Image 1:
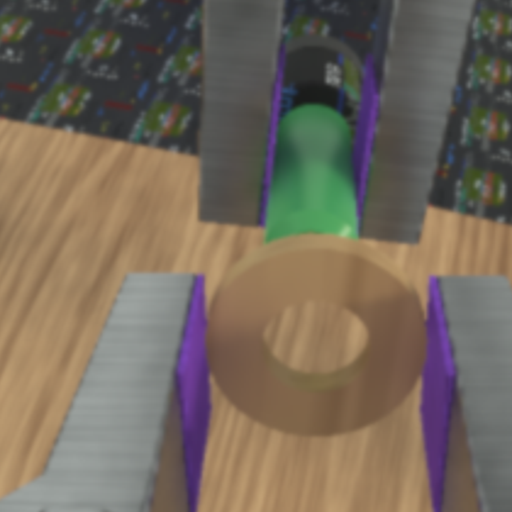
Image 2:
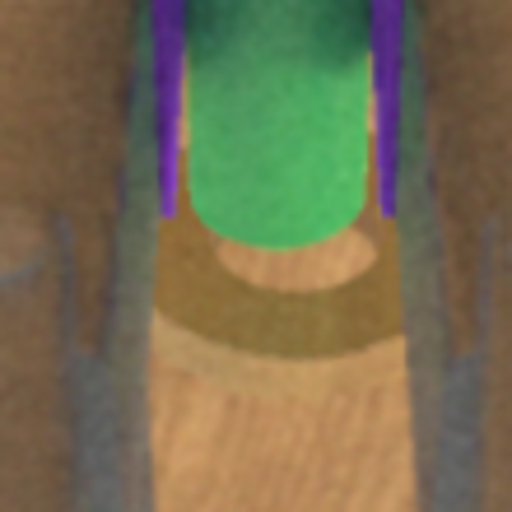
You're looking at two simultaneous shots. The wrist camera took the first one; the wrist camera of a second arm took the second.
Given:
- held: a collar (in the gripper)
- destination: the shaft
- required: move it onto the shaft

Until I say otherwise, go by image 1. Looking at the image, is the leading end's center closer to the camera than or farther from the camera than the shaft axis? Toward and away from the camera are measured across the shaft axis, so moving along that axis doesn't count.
farther

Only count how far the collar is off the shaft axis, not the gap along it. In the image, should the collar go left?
Yes
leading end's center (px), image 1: (316, 329)
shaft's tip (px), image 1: (310, 260)
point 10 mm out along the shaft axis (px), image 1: (310, 299)
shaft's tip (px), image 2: (277, 210)
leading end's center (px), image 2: (296, 230)
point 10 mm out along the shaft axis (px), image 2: (277, 310)
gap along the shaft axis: 7.2 mm
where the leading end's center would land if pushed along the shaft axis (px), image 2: (297, 157)
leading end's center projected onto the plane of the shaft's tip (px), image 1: (316, 300)
